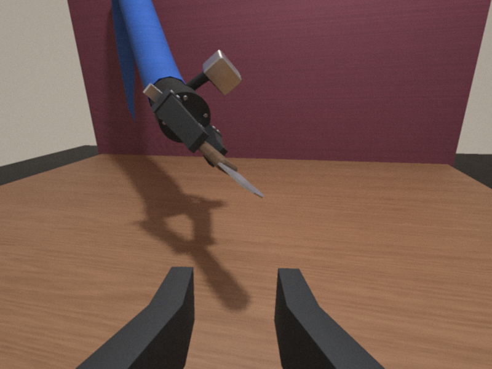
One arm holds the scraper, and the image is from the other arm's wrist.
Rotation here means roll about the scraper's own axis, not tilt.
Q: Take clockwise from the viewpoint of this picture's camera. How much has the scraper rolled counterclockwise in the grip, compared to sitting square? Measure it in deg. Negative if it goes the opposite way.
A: 6
